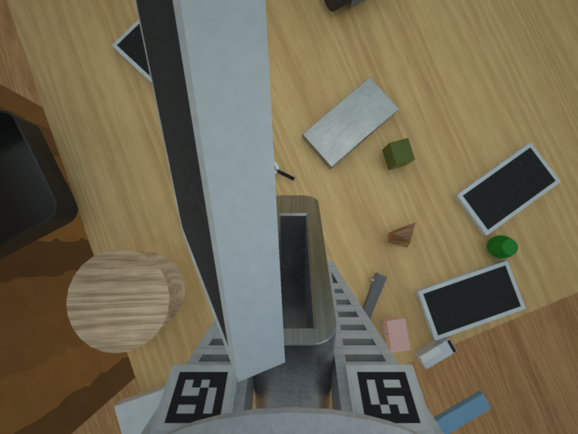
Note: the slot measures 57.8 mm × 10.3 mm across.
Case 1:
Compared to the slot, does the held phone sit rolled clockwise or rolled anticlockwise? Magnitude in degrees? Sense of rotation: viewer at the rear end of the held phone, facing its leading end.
anticlockwise, 26 deg
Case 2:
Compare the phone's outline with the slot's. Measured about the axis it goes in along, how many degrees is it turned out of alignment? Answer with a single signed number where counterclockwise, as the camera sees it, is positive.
+26 degrees
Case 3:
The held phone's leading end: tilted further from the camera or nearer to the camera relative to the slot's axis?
nearer
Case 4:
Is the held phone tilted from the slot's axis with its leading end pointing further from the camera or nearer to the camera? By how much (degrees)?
nearer, 2 deg
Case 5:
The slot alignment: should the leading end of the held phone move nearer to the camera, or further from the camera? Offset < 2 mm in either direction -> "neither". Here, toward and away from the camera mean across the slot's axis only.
further
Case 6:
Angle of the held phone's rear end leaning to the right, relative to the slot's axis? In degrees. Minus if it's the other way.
-1
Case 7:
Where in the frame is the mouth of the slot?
(293, 257)
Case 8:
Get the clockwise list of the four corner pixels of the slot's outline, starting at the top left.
(280, 214), (305, 214), (313, 326), (272, 326)
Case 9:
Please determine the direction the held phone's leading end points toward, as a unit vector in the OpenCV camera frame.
[0.03, 0.89, 0.45]
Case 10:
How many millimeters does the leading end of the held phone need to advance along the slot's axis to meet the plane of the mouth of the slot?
12.2 mm
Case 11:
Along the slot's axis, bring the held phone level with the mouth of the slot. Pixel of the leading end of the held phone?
(225, 320)
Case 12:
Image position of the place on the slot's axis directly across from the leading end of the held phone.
(293, 225)
